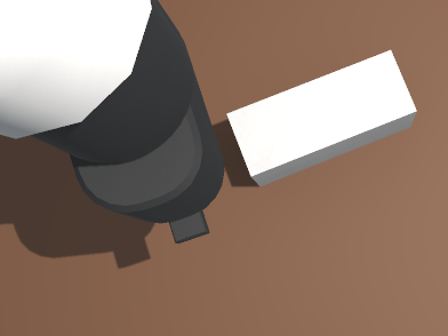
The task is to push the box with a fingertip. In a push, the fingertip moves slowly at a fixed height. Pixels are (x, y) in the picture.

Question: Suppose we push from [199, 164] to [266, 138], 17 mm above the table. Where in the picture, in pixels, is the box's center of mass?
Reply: [323, 120]

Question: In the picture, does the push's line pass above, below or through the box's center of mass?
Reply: Through it

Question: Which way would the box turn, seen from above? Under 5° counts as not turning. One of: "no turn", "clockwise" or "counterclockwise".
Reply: no turn
